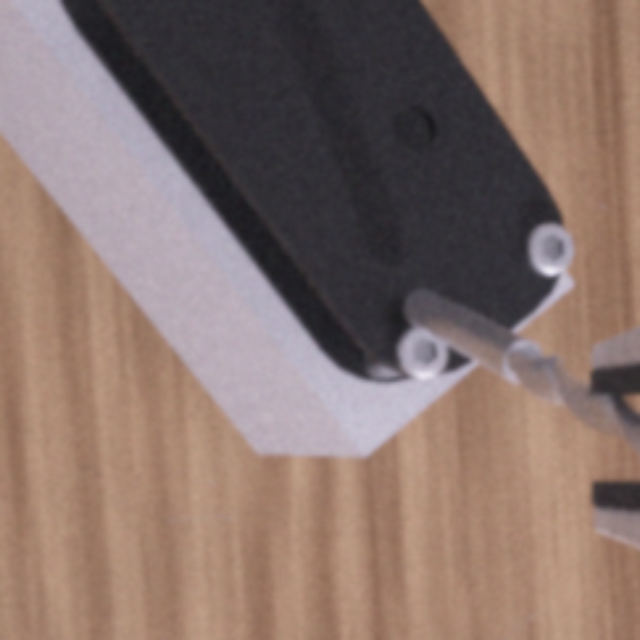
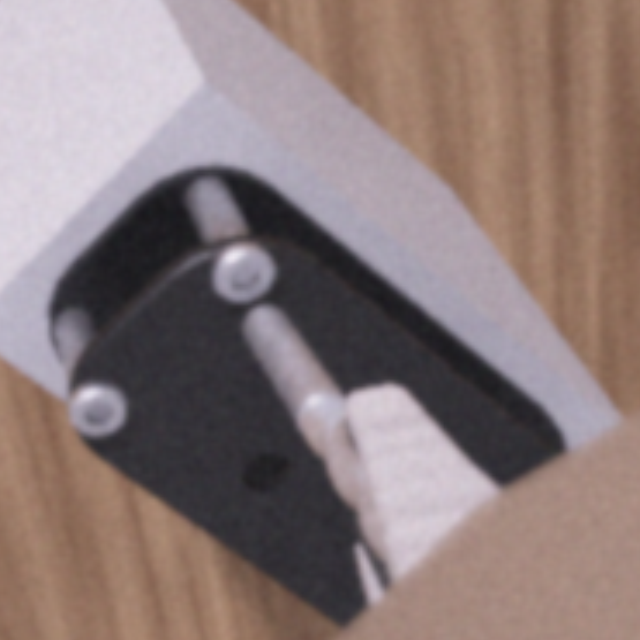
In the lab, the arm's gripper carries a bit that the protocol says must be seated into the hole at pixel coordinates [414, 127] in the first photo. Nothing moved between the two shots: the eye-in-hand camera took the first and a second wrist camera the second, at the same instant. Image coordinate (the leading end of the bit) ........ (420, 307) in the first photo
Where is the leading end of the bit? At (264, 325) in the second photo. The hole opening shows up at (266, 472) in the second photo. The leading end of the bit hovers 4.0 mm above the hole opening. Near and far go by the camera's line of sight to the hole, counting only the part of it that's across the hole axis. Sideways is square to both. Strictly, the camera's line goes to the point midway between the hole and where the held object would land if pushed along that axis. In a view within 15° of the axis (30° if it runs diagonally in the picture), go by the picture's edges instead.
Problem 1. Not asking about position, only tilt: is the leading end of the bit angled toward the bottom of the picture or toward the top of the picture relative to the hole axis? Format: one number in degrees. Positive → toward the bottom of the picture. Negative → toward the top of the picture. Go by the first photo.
-15
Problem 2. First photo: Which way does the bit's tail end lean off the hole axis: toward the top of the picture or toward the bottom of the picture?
Down
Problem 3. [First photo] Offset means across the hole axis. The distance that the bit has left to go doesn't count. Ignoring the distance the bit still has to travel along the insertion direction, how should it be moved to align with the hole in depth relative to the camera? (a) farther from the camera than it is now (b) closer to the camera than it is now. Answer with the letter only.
a
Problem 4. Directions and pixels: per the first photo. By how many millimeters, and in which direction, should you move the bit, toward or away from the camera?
12 mm away from the camera
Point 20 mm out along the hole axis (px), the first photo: (470, 87)
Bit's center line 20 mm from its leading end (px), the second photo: (300, 380)
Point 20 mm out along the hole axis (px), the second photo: (310, 579)
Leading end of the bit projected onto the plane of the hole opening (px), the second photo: (256, 307)
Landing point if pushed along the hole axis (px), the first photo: (410, 310)
